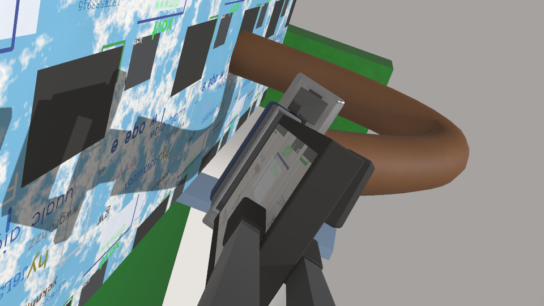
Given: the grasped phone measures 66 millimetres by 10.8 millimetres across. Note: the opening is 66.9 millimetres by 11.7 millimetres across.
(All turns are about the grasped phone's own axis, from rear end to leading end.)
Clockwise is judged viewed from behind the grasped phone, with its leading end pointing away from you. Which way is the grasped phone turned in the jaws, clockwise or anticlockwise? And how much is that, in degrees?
0°
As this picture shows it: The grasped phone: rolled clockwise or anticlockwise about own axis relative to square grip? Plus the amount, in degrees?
0°
